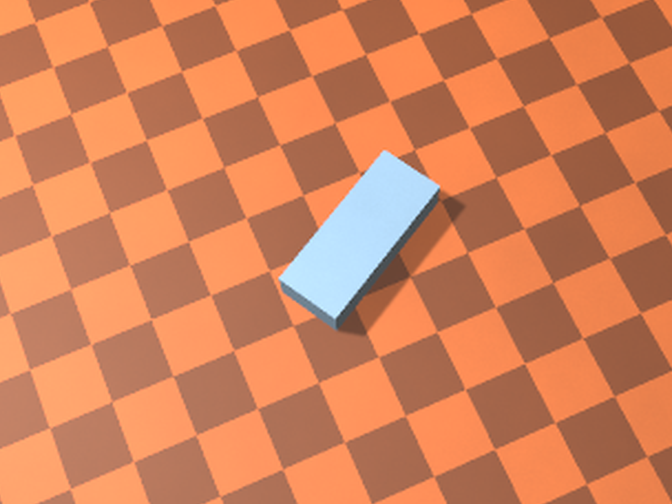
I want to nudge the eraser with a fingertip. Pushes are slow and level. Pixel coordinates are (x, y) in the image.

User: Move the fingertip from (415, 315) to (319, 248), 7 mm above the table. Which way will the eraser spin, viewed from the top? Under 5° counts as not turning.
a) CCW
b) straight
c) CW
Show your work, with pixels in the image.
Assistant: In the image, it goes mostly left.
The center of mass is at (360, 239).
The push's line passes below the center of mass.
Pushing left, below the center of mass, turns it clockwise.
Answer: c
